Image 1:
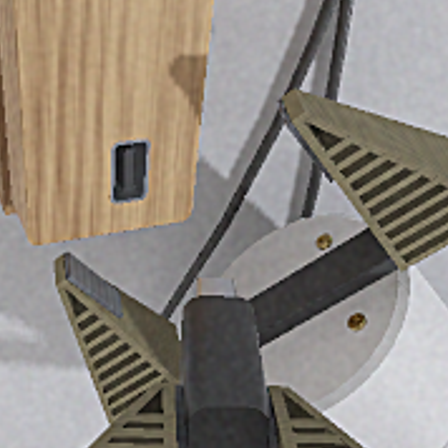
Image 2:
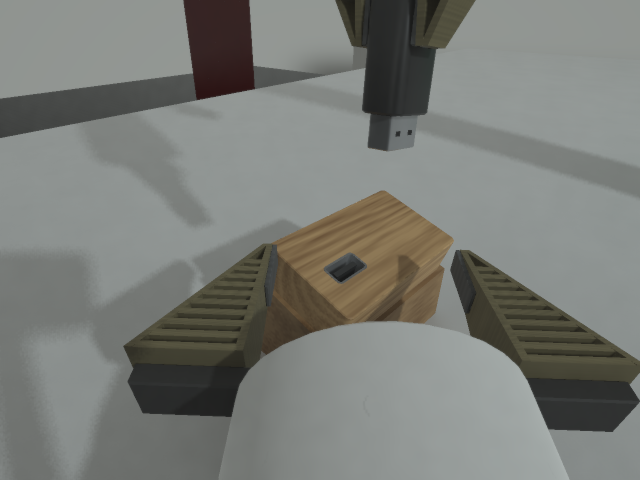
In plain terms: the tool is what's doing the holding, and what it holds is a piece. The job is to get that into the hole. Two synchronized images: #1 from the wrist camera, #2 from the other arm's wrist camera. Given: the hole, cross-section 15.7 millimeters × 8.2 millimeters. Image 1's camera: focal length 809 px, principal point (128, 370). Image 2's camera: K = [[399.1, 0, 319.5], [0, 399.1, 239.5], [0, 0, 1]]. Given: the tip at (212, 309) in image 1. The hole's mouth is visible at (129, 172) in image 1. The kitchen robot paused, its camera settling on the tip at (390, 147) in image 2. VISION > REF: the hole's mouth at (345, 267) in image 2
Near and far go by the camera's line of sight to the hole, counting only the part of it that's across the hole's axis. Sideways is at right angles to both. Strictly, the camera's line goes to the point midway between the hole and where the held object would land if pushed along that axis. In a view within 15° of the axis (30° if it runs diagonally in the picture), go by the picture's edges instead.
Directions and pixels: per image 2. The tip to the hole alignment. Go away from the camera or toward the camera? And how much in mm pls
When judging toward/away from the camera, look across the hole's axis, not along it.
Away, 1 mm

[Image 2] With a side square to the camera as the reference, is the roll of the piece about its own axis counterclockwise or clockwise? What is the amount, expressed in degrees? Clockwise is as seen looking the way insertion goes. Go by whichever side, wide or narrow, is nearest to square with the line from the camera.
Clockwise, 31 degrees

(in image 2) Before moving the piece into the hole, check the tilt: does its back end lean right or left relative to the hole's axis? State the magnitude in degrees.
Left, 15 degrees

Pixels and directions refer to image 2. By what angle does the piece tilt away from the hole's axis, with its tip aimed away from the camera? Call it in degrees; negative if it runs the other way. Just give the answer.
-16

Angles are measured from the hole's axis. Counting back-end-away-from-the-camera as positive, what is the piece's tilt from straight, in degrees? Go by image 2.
16 degrees

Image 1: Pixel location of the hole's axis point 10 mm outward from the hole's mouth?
(143, 193)

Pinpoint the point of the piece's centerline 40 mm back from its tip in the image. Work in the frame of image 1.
(225, 441)

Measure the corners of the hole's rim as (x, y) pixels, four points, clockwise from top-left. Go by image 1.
(114, 145), (147, 141), (144, 196), (113, 201)

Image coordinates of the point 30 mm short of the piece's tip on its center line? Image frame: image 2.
(403, 36)

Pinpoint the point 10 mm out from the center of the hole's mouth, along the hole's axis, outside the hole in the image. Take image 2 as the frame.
(353, 249)

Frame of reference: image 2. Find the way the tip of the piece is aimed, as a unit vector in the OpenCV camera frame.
[-0.05, 0.93, 0.38]

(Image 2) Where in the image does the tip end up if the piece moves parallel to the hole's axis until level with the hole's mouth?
(344, 268)

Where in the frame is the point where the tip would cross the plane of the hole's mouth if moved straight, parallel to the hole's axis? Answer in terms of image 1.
(129, 175)

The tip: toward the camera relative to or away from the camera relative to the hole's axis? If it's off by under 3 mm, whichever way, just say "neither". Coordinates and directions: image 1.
neither
